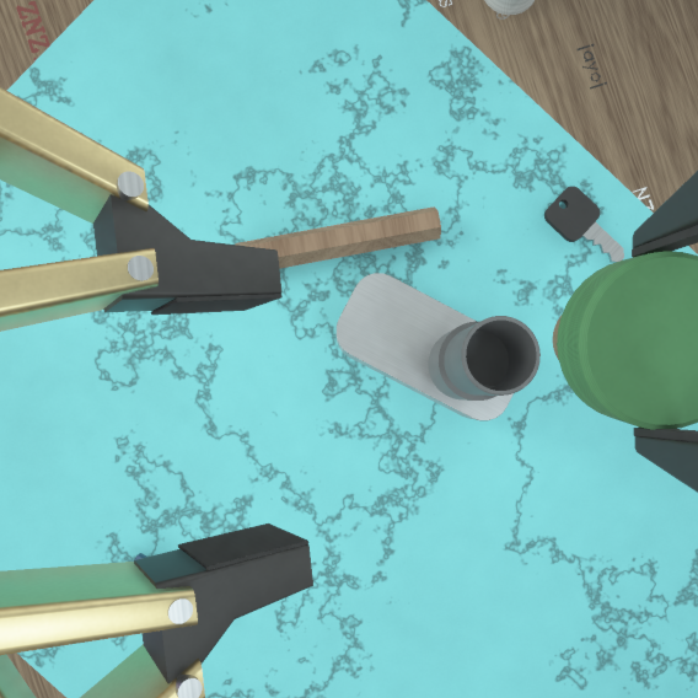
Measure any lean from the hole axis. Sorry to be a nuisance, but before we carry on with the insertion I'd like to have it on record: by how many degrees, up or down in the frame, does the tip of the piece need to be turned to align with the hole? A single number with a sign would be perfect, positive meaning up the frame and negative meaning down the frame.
-6°
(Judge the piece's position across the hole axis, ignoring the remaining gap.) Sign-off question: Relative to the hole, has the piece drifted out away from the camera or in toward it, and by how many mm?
Out away from the camera, 4 mm
